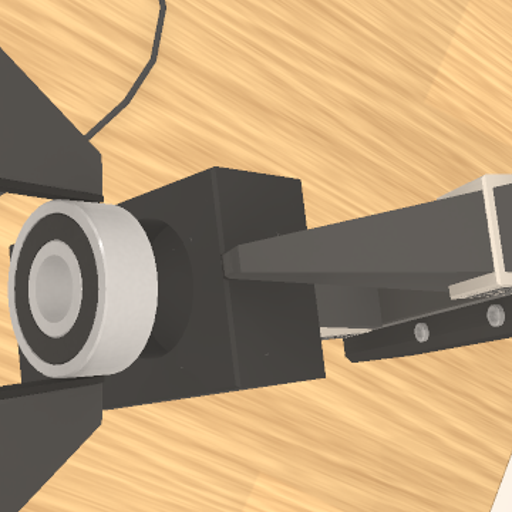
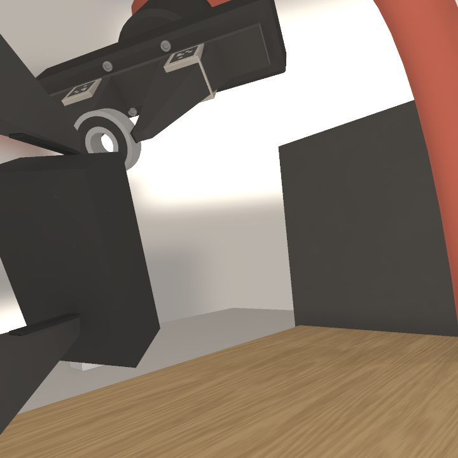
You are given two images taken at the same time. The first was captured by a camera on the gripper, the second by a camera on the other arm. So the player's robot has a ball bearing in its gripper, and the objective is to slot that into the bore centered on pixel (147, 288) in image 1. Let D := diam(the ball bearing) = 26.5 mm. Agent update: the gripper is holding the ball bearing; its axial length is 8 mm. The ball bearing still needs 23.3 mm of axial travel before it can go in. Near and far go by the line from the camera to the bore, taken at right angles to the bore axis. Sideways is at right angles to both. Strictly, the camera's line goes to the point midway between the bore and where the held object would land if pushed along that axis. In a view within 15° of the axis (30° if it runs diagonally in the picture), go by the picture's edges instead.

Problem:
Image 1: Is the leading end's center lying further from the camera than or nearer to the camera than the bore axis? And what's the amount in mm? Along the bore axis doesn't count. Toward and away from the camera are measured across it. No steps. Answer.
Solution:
21 mm nearer

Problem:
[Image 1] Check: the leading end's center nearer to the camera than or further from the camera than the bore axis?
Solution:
nearer

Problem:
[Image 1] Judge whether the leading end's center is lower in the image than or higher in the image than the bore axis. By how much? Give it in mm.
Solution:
0 mm

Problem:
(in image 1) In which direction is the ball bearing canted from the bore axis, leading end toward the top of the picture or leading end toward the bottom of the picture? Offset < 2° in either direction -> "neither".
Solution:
neither
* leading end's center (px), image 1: (104, 289)
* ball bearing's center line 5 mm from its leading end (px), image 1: (74, 289)
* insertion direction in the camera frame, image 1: [0.59, -0.01, 0.81]
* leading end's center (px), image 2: (101, 145)
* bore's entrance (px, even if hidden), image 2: (90, 214)
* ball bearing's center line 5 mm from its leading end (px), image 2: (108, 142)
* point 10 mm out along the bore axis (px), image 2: (104, 205)
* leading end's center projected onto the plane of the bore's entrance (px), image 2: (66, 158)
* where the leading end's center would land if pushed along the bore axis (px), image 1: (220, 289)

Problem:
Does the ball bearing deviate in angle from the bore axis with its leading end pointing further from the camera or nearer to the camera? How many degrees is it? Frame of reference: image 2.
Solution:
0°

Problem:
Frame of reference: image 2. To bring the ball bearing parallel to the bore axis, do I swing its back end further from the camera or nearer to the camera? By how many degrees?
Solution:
0°
